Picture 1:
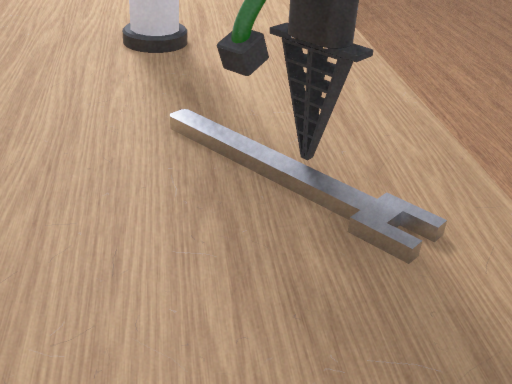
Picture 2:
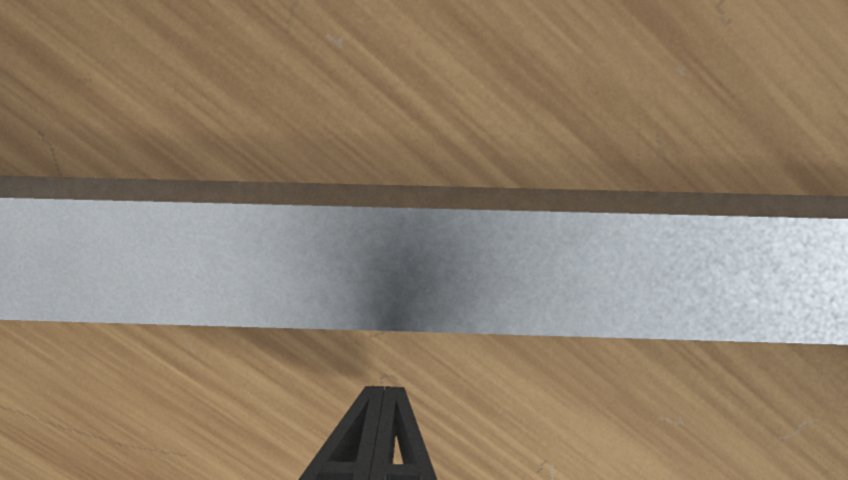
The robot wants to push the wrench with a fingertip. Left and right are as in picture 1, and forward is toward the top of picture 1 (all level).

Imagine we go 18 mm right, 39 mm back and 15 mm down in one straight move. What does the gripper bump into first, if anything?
The table
